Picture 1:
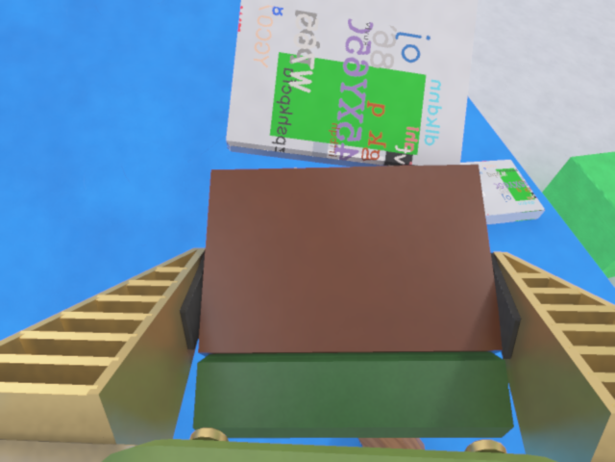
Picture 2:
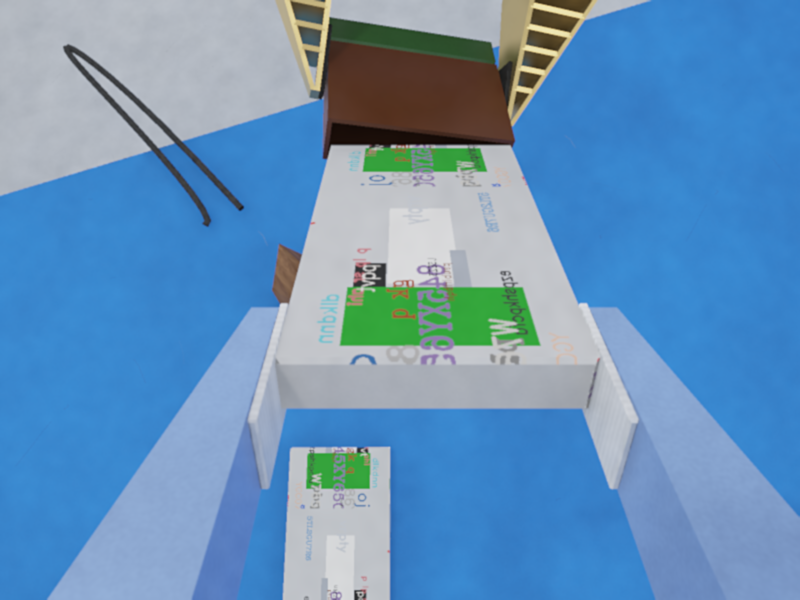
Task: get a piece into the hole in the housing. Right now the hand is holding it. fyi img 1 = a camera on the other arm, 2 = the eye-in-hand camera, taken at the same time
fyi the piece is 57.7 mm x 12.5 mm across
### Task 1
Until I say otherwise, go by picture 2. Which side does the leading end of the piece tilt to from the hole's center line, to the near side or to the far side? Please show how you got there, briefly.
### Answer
Leading end at [420, 163]
50 mm back along its center line: [425, 234]
If it were straight, that would be at [433, 285]
The difference has a component of 41.8 px to the near side
At about 2.27 px/mm, that's 41.8 / 2.27 = 18.4 mm
Its tail end leans asin(18.4 / 50) = 22° that way, so its leading end points to the far side
So: far side

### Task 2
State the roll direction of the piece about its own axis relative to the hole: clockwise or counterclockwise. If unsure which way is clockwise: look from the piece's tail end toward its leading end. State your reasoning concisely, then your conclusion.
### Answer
Across its leading end, its midline runs from [334, 163] to [506, 163]
Matched to the hole, that would run from [334, 147] to [503, 178]
So it's rolled about 11° counterclockwise
So: counterclockwise

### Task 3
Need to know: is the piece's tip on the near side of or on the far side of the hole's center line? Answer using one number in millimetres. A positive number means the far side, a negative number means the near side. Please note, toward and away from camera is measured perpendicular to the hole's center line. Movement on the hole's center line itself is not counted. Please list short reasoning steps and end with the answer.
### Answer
Picture 2: leading end at [420, 163], hole at [418, 150]
Picture 1: leading end at [340, 162], hole at [342, 183]
Let g be the gap along the axis, d the offset away from picture 2's camera, and s the offset to the right in picture 2
s ≈ 0.1 mm
In picture 2 it looks 4.2 mm out along the axis: 0.67 g + 0.75 d = 4.2
In picture 1 it looks 5.1 mm out along the axis: 0.9 g - 0.41 d + 0.15 s = 5.1
Solving: g = 5.8 mm, d = 0.4 mm
So: 0.4

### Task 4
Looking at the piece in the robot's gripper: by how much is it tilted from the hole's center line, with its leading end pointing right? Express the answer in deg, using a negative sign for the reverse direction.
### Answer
1
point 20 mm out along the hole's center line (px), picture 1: [340, 114]
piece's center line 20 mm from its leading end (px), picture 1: [349, 84]
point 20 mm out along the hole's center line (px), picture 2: [423, 193]
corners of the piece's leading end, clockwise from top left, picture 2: [333, 147], [508, 147], [505, 178], [335, 178]
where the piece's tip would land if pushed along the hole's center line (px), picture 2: [419, 150]
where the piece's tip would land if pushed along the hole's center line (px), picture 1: [341, 183]

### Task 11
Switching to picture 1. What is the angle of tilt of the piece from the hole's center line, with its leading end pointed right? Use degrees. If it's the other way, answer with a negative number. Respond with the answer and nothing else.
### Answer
-8
